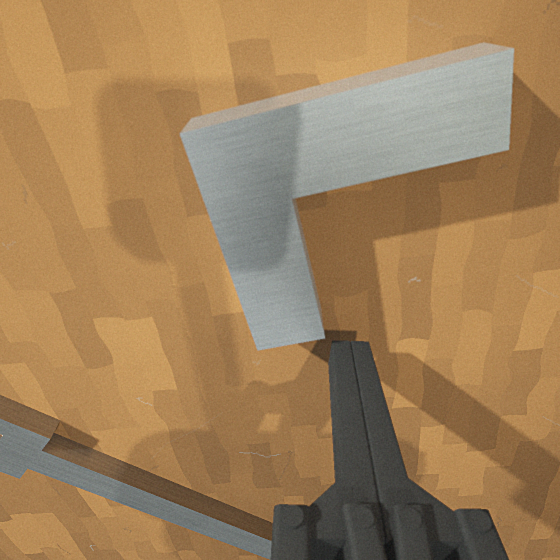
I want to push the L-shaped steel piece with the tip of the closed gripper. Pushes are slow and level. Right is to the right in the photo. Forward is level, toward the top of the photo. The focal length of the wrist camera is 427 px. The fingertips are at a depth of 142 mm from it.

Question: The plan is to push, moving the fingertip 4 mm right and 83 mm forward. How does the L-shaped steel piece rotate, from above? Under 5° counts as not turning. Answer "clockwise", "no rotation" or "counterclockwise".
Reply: counterclockwise
